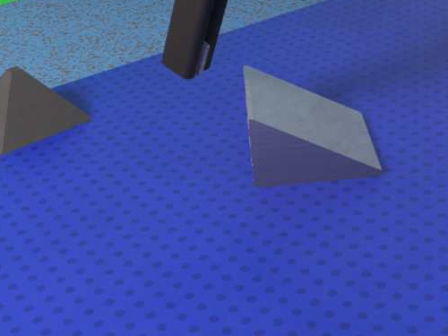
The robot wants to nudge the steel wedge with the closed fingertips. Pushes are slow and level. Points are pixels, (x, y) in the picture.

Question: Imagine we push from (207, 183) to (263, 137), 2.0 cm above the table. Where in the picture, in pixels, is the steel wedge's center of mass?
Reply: (293, 130)

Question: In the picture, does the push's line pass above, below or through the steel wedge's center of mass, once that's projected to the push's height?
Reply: Through it

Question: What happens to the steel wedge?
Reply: It slides along with almost no turn.
